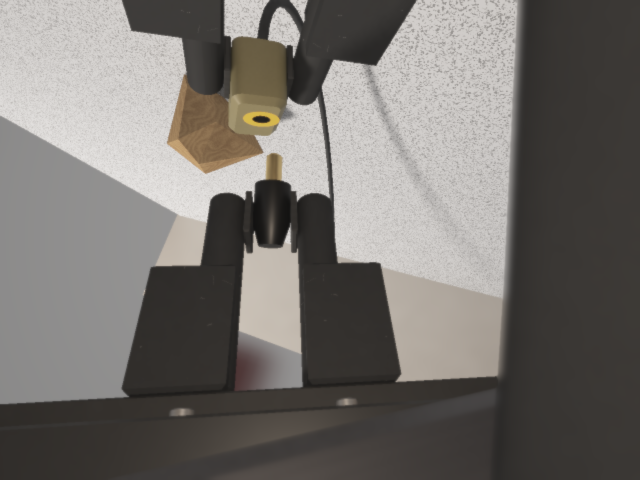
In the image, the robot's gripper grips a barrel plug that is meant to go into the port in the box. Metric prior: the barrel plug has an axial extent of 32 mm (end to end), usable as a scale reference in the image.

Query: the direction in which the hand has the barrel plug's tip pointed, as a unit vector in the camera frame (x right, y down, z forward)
[0.01, -0.98, 0.21]
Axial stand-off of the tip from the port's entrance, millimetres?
12 mm
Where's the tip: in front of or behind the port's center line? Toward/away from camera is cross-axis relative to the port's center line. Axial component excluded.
behind
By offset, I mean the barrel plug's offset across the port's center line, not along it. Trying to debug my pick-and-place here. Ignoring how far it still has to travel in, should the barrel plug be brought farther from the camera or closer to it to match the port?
Closer
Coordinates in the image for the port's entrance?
(261, 119)
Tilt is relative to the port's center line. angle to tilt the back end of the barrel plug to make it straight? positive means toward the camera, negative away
-5.6°
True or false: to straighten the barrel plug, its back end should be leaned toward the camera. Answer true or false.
false
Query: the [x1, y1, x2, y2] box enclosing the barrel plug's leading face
[268, 152, 280, 157]
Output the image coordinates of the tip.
(274, 155)
